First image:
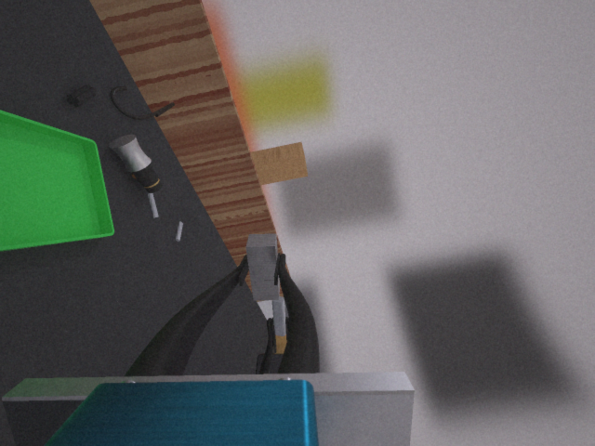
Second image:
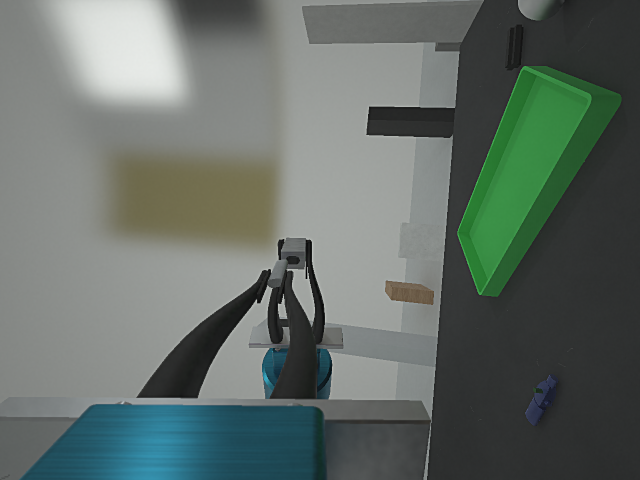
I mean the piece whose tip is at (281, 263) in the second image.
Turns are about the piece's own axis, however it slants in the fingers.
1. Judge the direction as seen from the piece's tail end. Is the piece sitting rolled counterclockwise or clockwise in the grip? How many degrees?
Counterclockwise, 10 deg
